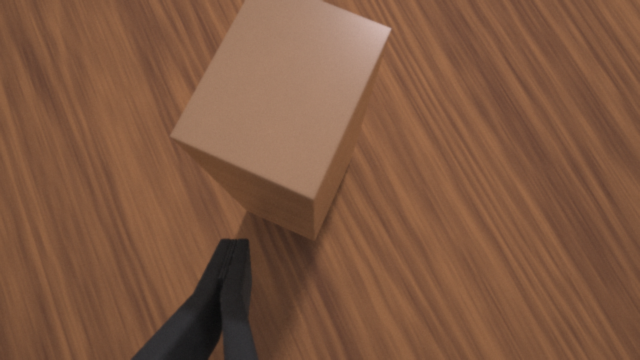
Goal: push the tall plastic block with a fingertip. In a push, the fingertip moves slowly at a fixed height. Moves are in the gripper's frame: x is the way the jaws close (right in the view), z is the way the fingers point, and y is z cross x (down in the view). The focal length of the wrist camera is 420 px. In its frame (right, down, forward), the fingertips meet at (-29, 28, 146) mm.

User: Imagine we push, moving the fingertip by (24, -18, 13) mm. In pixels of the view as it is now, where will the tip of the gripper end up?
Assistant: (304, 197)

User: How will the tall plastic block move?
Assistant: It slides, and turns counterclockwise by about 25° (seen from above).

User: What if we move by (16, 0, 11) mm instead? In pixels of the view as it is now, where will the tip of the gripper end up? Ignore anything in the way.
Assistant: (283, 245)
